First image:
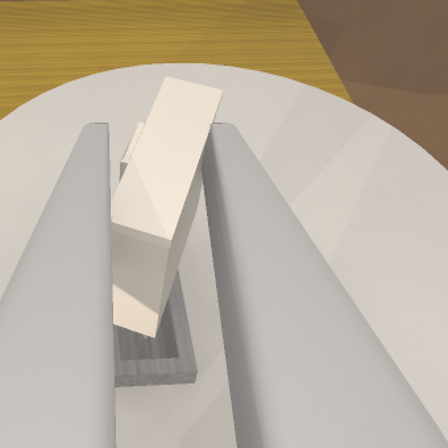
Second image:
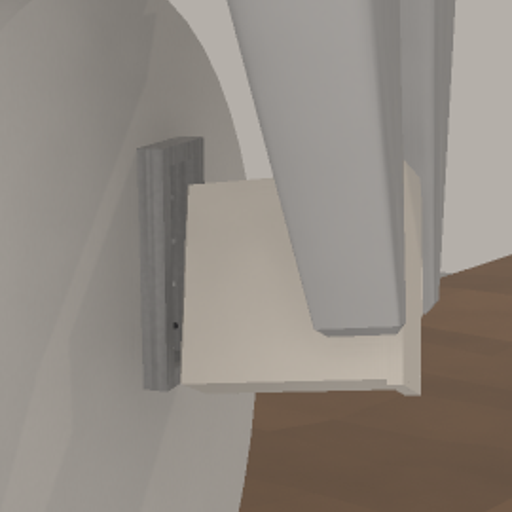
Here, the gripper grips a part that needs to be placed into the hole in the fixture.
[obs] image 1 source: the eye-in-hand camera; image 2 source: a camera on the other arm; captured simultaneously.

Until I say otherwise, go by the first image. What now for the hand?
Swing the part's tail end 7 degrees away from the camera, pivoting on its leading end. Twist it 24 degrees counterclockwise, as seen from its tail end. Move the part 1.9 mm left and 3.6 mm towards the camera. Then push it straight in.

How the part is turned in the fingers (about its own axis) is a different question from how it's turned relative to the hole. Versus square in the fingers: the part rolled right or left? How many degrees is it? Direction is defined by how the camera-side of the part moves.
20 degrees left
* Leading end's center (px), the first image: [153, 261]
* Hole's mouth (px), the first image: [139, 285]
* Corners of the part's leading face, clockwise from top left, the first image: [152, 196], [197, 208], [154, 339], [104, 321]
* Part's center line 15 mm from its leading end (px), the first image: [160, 211]
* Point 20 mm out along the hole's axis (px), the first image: [148, 206]
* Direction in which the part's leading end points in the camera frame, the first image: [0.00, 0.66, 0.75]
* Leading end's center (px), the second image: [195, 289]
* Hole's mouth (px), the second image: [185, 262]
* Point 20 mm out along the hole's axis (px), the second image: [326, 271]
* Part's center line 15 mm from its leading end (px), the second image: [301, 284]
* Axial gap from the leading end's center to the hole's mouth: 2.4 mm
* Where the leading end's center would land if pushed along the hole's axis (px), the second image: [178, 288]
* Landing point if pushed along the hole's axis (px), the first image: [152, 270]

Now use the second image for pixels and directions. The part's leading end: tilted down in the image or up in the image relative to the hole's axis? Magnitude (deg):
7 degrees down

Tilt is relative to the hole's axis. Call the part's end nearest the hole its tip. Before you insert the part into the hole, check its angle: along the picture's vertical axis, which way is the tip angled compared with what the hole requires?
Down
